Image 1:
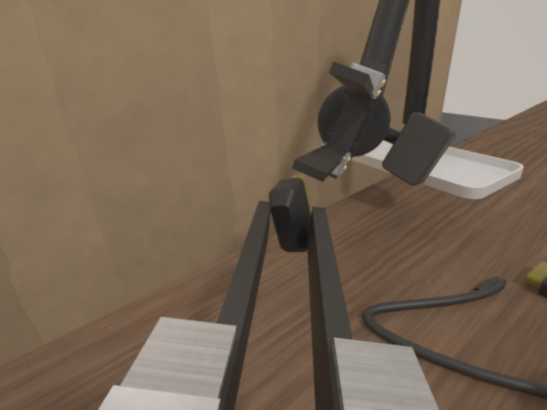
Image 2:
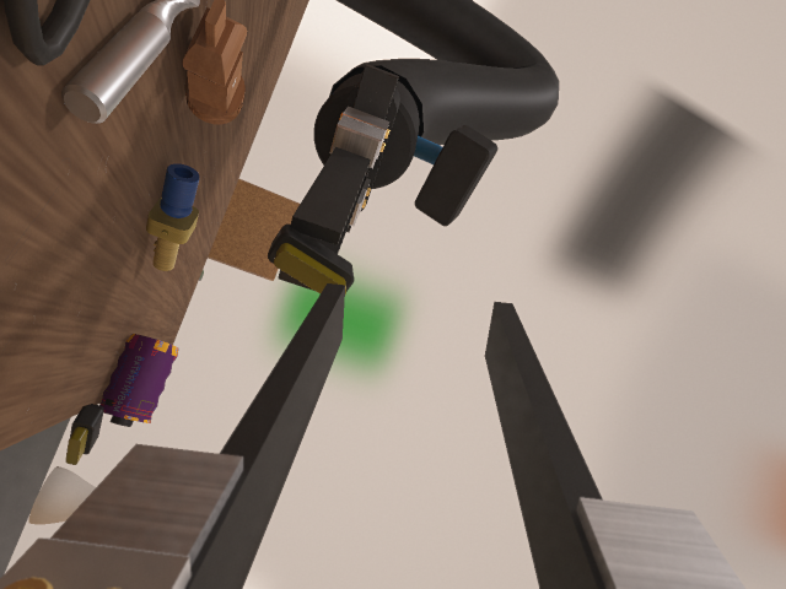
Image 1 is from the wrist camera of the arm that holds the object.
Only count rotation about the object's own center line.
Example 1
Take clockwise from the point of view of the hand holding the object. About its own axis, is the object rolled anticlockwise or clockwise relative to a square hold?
Anticlockwise
